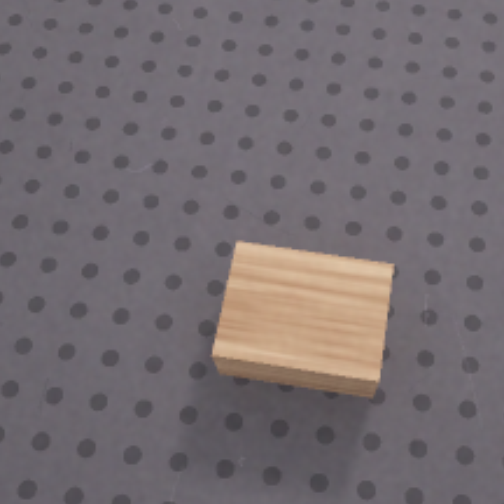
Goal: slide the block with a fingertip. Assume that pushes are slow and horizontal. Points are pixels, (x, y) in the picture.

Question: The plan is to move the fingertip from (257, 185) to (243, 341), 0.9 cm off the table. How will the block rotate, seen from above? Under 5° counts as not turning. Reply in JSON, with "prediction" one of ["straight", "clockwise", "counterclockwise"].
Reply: {"prediction": "counterclockwise"}
